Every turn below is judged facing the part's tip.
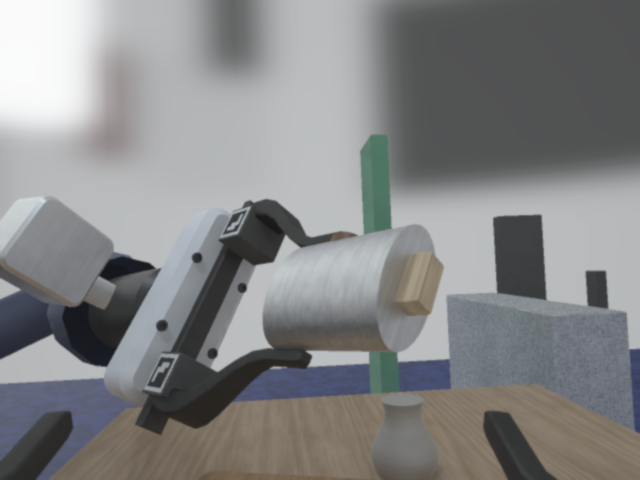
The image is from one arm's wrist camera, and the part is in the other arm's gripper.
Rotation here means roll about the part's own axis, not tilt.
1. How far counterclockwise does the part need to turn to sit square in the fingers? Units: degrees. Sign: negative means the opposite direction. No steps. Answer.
4.4
